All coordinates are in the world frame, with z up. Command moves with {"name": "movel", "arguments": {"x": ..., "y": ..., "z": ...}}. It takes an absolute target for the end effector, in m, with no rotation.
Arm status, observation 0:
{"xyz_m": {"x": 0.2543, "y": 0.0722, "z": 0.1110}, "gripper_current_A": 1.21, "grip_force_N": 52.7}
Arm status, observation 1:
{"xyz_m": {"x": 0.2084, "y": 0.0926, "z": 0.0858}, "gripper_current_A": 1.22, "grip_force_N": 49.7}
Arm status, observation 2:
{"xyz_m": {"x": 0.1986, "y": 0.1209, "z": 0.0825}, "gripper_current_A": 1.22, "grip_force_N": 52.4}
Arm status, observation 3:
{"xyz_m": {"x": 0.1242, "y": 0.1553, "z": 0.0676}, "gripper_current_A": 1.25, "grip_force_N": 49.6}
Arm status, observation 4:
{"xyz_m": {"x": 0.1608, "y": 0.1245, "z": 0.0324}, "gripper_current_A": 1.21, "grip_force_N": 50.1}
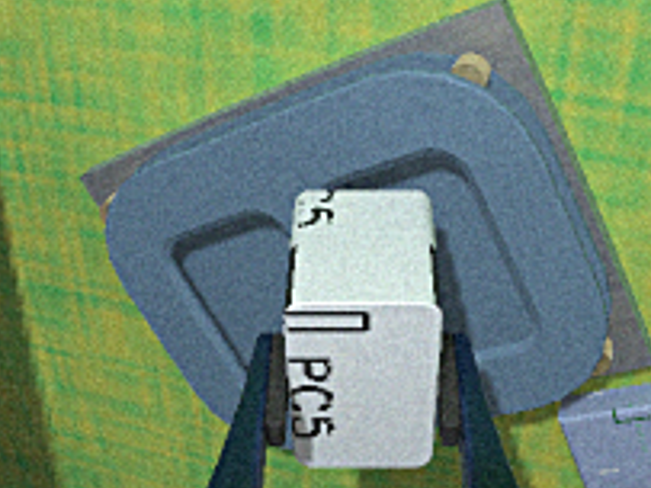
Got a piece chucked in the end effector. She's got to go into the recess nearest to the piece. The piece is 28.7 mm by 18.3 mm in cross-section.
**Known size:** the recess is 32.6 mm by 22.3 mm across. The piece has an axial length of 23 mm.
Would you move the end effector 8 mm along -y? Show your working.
Now at {"x": 0.1608, "y": 0.1245, "z": 0.0324}
Move by {"x": 0.0000, "y": -0.0080, "z": 0.0000}
x: 0.1608 + 0.0000 = 0.1608
y: 0.1245 - 0.0080 = 0.1165
z: 0.0324 + 0.0000 = 0.0324
Final answer: {"name": "movel", "arguments": {"x": 0.1608, "y": 0.1165, "z": 0.0324}}
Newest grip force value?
50.1 N
